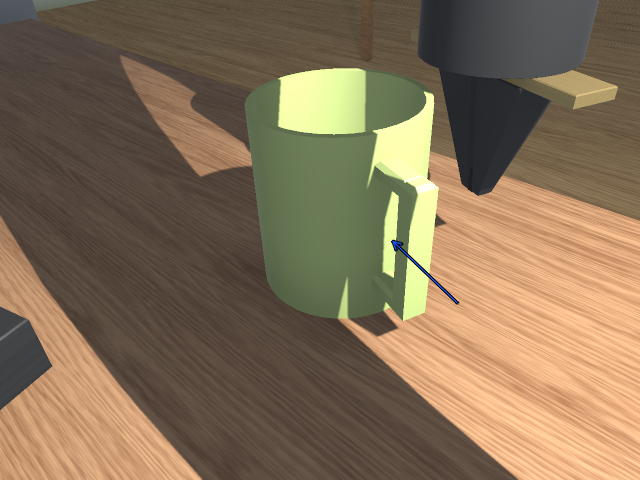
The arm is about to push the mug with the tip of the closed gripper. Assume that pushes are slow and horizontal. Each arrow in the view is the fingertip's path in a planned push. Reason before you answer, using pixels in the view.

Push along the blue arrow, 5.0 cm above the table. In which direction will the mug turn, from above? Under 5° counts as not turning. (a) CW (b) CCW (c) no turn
Center of mass: (345, 208)
Path: (457, 302) to (393, 241)
The line of the push goes through the center of mass.
That leaves almost no lever to turn it.
Answer: c
